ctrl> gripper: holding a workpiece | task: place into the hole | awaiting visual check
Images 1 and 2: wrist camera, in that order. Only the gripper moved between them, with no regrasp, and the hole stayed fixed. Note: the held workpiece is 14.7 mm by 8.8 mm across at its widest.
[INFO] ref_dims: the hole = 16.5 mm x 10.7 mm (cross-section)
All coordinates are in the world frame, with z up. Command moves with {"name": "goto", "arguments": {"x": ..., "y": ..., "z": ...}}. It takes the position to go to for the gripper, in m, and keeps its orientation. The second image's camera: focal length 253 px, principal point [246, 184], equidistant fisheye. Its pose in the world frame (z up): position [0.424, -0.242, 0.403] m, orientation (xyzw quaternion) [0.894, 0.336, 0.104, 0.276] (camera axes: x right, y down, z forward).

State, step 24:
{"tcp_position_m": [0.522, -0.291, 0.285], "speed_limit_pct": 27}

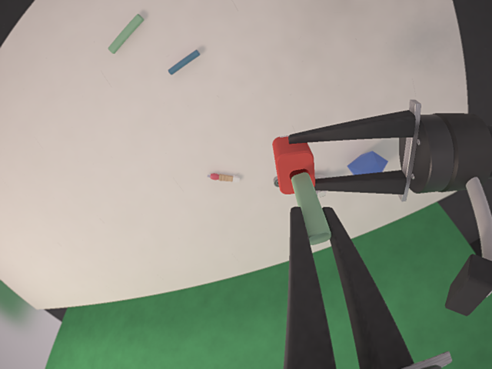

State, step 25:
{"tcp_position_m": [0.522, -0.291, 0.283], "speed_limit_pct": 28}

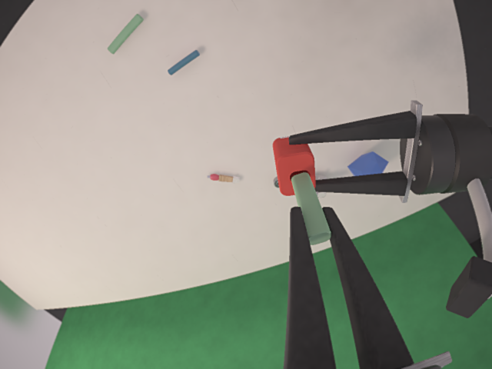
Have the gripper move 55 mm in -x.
{"name": "goto", "arguments": {"x": 0.467, "y": -0.291, "z": 0.283}}
